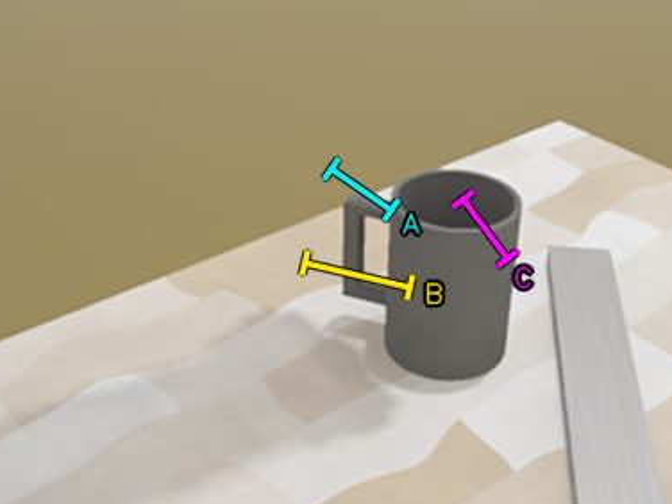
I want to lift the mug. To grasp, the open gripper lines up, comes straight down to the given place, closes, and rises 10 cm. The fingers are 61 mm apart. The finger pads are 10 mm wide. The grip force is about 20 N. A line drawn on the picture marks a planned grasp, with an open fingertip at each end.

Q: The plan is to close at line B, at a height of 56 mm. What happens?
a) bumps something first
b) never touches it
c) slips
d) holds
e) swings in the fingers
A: a
